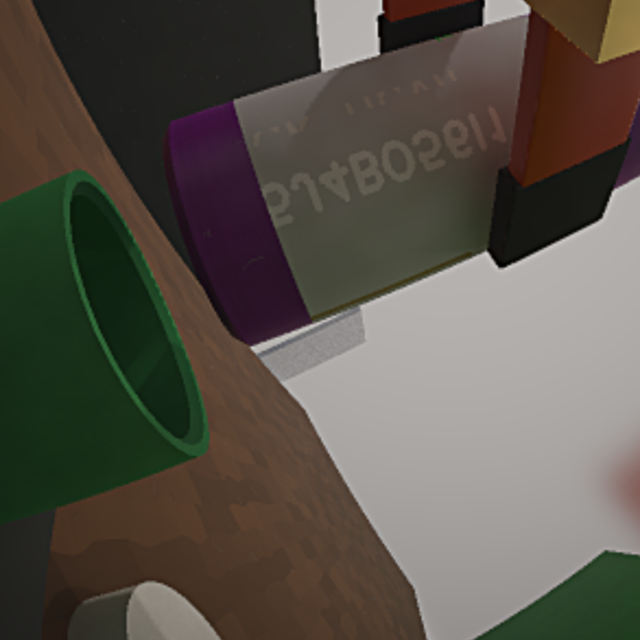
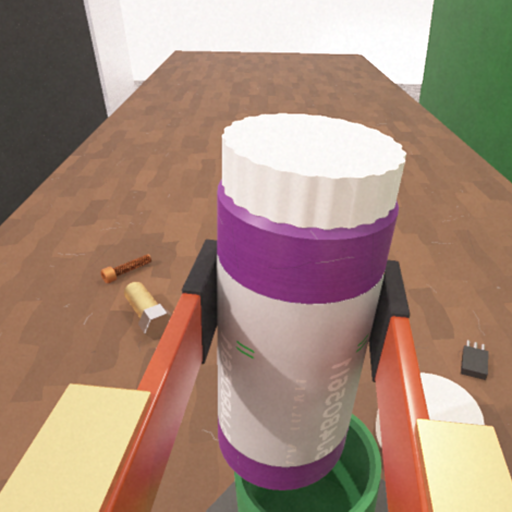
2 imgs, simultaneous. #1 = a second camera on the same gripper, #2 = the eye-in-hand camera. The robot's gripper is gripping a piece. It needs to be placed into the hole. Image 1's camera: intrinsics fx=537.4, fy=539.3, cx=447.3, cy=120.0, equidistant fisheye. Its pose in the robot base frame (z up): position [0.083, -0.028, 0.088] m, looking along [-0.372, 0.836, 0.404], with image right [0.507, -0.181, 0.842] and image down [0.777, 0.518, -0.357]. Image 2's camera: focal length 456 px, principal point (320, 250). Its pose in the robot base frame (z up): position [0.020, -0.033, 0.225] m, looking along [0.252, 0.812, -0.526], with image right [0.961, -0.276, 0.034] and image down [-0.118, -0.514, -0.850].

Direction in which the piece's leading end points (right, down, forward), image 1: [-0.88, 0.31, -0.35]
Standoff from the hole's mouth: 17.1 mm
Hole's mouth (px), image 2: (308, 458)
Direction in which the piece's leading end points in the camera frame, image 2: [-0.12, 0.84, 0.53]
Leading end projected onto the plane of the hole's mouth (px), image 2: (282, 459)
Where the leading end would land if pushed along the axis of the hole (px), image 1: (127, 269)
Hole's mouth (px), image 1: (139, 312)
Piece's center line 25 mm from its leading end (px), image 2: (287, 385)
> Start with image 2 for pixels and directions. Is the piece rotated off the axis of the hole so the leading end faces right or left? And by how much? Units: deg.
5° left
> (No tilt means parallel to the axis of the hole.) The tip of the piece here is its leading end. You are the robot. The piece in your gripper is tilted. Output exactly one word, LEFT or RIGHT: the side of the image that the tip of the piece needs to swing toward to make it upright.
RIGHT
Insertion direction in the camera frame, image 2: [-0.03, 0.85, 0.53]
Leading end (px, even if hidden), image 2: (282, 431)
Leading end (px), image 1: (201, 237)
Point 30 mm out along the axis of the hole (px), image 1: (277, 252)
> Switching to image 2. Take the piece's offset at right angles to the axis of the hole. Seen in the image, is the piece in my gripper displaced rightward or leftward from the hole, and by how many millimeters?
Leftward, 10.0 mm
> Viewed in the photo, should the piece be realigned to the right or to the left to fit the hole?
Right
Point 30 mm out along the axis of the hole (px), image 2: (309, 407)
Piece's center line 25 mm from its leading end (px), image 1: (317, 196)
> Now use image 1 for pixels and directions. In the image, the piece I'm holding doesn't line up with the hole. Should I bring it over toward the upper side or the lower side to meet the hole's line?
lower
